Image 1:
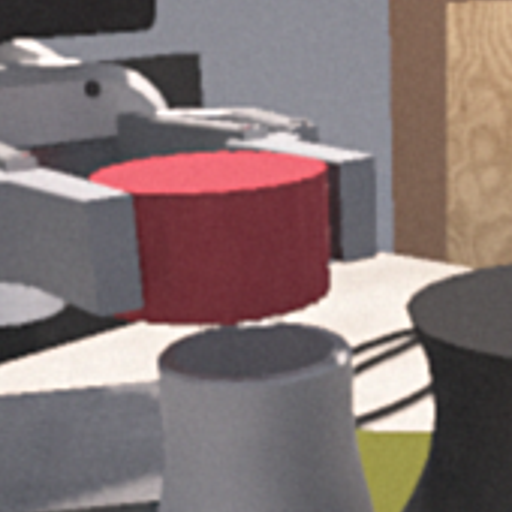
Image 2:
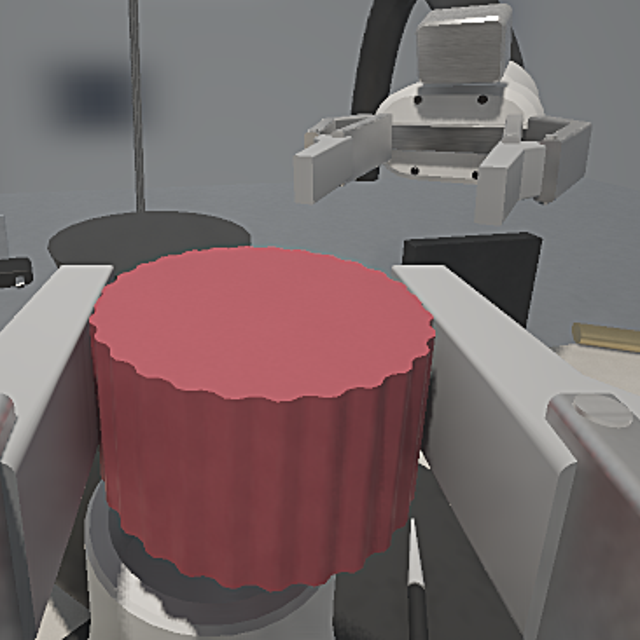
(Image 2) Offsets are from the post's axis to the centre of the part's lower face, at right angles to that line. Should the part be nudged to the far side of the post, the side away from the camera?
Yes
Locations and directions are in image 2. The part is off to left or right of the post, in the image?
Right
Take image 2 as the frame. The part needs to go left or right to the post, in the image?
Left
